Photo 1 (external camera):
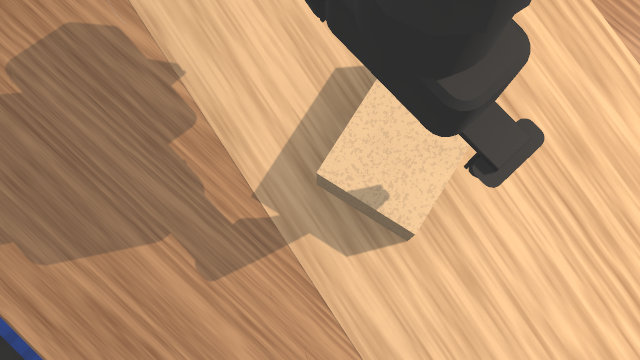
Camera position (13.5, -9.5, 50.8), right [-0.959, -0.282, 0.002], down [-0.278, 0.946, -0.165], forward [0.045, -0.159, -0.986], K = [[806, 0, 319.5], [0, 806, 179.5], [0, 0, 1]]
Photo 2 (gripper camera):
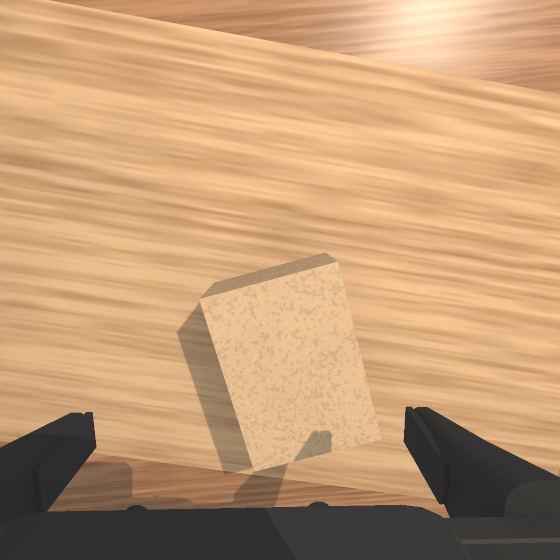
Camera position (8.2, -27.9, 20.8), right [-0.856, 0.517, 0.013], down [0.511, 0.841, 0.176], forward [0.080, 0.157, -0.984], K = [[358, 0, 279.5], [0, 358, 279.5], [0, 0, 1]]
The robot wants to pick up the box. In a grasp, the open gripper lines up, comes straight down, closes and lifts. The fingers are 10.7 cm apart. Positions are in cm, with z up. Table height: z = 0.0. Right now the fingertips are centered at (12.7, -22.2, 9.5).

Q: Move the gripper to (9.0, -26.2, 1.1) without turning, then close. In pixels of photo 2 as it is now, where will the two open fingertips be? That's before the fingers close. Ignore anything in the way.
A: (182, 251) and (376, 249)

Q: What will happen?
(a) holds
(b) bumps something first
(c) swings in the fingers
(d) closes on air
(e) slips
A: e

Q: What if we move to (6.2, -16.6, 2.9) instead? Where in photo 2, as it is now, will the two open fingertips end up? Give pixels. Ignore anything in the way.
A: (317, 380) and (514, 377)

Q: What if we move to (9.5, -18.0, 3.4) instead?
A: (250, 395) and (454, 392)

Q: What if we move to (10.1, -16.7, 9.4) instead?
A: (245, 511) and (535, 505)

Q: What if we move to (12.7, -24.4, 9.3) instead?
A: (59, 376) and (372, 371)

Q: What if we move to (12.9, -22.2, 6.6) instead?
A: (125, 391) and (376, 387)
